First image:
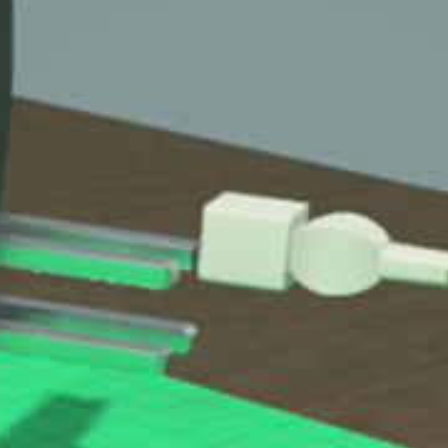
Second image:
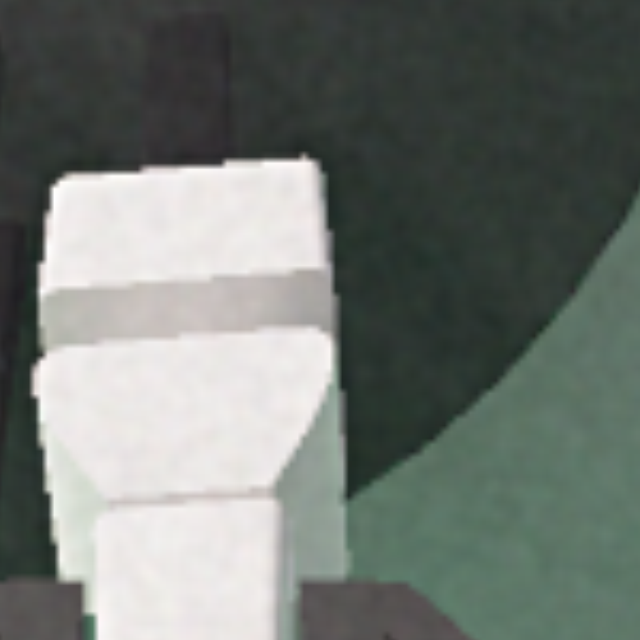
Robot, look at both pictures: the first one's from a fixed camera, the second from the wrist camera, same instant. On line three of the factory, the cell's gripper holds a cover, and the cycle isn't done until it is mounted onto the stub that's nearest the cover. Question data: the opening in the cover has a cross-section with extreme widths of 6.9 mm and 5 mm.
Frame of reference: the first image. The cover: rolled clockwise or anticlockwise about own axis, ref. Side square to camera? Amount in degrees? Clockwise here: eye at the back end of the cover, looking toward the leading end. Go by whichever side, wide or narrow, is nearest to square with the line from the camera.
anticlockwise, 12°
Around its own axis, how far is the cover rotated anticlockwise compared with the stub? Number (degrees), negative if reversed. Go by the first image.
0
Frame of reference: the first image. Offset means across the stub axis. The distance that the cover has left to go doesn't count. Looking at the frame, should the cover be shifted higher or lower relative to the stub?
Lower
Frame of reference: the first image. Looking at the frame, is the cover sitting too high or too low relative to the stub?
Too high
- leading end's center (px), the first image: [212, 235]
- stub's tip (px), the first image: [201, 256]
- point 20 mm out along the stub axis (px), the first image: [305, 271]
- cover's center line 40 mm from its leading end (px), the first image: [421, 265]
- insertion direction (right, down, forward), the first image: [-0.97, -0.14, 0.21]
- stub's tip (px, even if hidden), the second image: [186, 327]
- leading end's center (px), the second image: [195, 275]
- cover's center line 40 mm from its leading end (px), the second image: [193, 625]
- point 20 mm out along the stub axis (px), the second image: [186, 483]
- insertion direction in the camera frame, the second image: [0.00, -0.49, 0.87]
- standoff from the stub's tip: 1.5 mm
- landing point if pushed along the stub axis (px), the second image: [195, 265]
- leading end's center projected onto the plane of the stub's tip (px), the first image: [204, 234]
